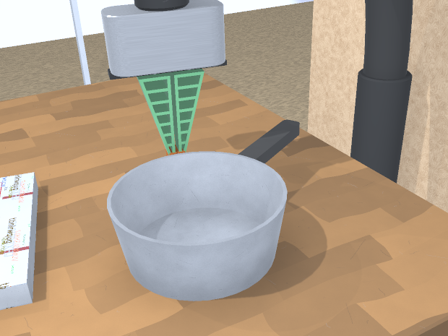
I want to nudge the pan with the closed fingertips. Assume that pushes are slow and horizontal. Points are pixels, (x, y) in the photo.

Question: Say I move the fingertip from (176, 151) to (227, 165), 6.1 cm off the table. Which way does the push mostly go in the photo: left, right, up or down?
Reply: right

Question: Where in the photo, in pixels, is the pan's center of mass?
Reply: (203, 225)

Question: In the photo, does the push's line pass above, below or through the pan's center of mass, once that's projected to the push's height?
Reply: Above it

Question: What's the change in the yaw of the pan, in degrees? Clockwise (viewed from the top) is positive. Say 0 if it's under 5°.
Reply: 24
